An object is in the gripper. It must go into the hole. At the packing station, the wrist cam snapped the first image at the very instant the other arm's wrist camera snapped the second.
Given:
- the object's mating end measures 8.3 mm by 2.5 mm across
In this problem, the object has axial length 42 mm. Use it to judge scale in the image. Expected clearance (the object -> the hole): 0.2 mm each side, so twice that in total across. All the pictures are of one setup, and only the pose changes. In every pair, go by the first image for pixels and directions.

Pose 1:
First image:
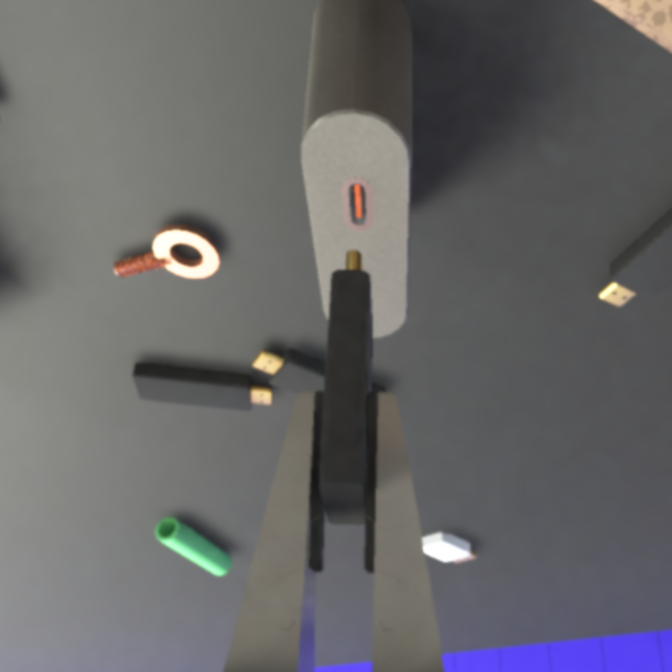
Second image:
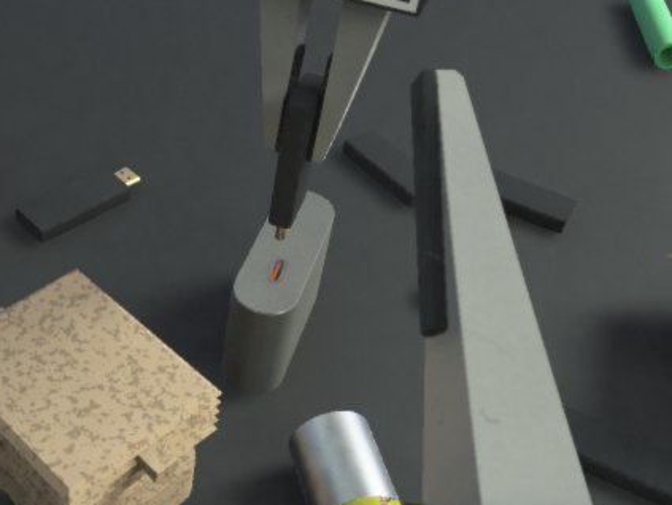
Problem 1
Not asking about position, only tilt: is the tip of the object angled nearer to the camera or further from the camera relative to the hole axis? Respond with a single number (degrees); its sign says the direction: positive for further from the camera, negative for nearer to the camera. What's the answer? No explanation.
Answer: 0

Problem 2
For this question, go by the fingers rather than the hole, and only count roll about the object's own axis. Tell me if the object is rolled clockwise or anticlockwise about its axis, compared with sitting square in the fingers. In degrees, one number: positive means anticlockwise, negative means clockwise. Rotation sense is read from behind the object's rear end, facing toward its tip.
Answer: 0

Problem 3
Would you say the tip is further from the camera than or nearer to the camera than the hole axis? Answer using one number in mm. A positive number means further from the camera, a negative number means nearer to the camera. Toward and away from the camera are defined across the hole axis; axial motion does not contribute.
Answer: 0.0

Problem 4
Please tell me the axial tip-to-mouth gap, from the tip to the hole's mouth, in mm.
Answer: 13.9 mm

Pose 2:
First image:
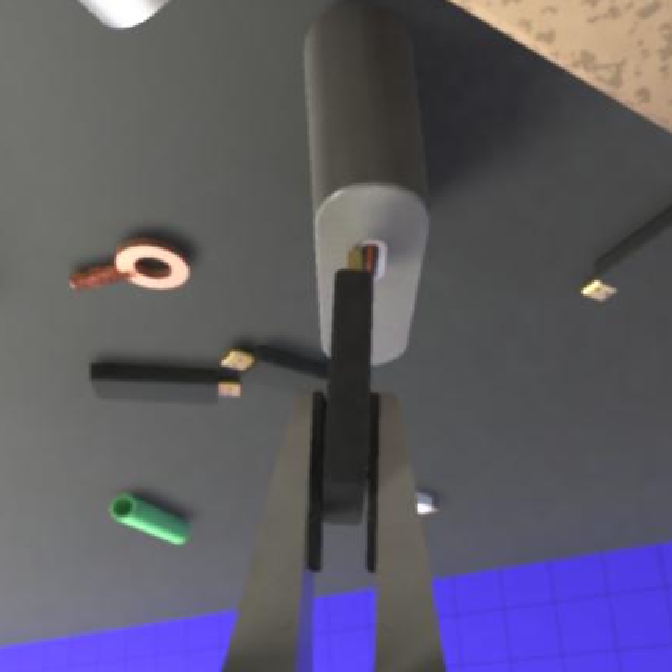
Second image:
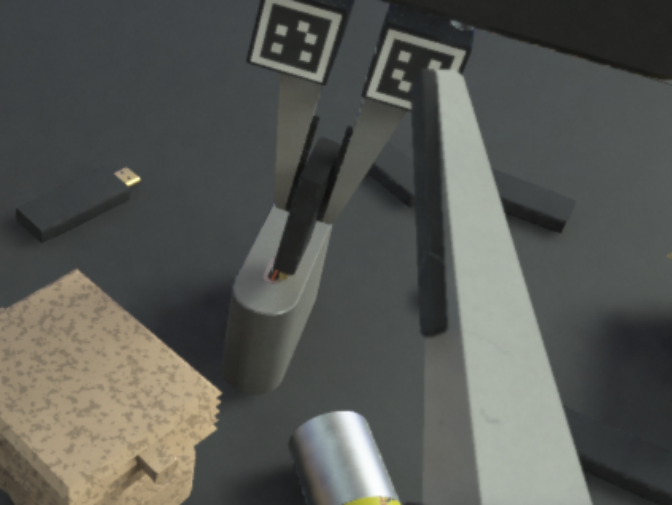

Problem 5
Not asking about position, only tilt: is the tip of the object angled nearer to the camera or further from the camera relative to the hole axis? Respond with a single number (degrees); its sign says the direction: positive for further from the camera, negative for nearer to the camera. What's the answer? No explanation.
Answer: 8

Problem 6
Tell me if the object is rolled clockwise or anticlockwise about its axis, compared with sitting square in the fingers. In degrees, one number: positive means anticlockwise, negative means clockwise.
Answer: -6

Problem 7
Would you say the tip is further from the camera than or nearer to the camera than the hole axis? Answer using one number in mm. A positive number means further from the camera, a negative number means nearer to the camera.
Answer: 0.5

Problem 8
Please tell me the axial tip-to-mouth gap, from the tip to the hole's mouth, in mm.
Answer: 0.7 mm

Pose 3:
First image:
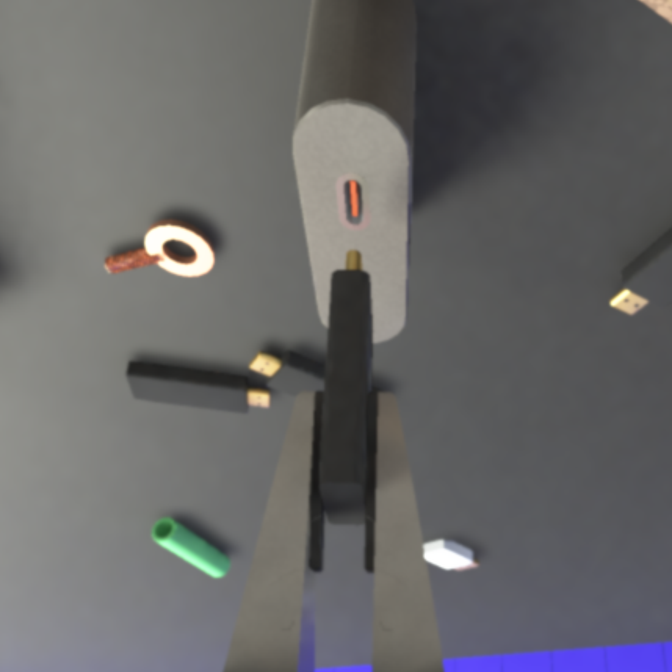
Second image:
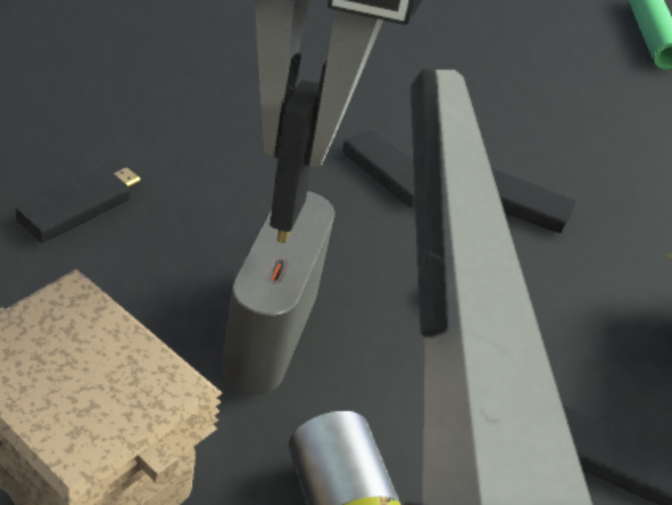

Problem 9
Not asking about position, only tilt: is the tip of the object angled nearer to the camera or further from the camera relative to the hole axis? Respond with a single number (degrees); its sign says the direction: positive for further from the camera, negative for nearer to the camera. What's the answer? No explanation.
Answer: 0

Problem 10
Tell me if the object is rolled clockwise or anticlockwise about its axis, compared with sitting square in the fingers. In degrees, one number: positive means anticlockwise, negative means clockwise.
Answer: 0

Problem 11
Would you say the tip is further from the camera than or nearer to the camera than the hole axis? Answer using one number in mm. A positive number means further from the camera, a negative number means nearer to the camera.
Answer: 5.2

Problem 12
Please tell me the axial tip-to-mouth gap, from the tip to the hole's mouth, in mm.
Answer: 8.4 mm

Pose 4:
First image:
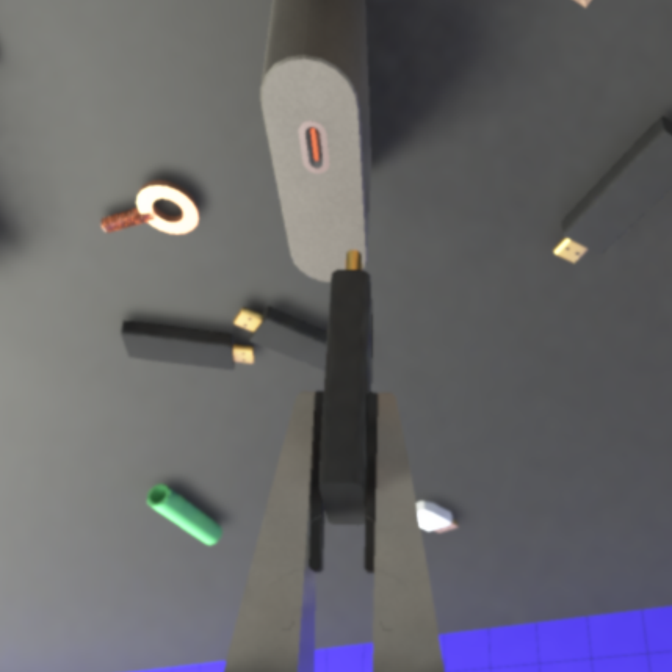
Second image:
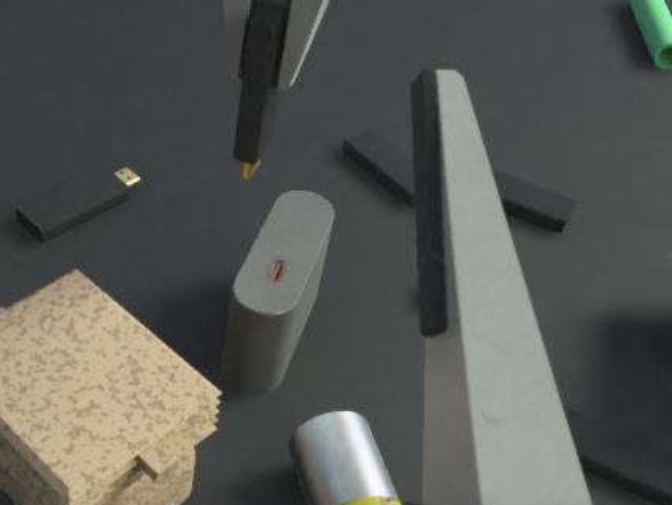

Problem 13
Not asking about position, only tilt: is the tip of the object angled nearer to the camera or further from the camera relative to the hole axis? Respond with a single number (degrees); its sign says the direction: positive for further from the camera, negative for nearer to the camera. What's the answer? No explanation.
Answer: 0

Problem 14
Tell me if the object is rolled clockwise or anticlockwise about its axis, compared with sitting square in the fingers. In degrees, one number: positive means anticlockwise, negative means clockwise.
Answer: 0

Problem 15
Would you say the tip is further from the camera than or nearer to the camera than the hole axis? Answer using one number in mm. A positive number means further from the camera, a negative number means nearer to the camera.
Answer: -6.8

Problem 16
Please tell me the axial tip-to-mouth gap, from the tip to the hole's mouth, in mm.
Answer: 34.6 mm

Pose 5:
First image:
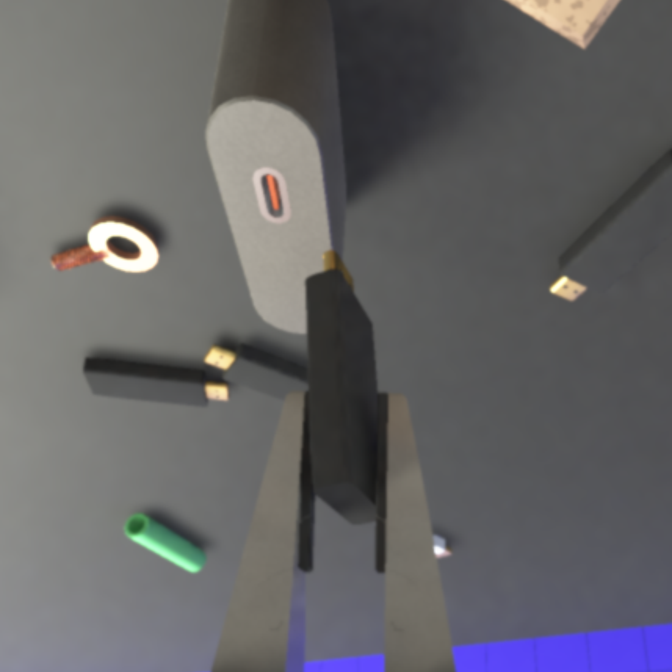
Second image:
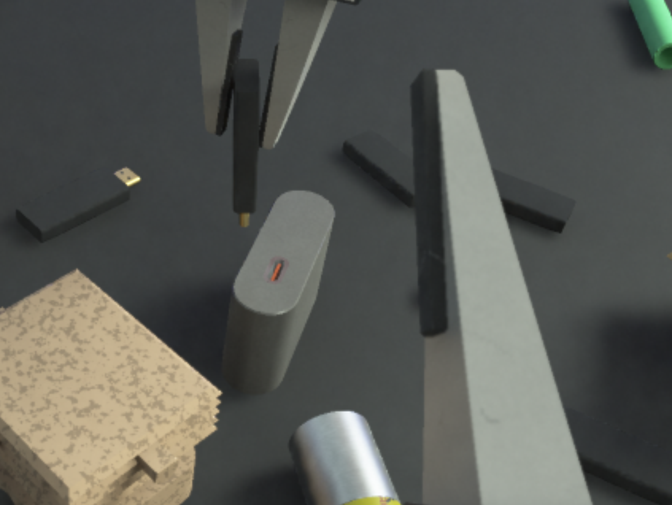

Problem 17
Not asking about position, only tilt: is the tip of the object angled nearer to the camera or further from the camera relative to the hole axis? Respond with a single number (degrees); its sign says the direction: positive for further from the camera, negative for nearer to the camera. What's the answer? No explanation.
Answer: 1

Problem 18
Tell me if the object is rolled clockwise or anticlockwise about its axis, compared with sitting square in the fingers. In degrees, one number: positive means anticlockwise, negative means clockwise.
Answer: 20

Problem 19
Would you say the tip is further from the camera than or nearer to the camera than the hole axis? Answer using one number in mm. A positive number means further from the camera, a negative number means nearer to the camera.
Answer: 0.2

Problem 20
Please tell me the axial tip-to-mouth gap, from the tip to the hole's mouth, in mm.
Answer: 12.5 mm
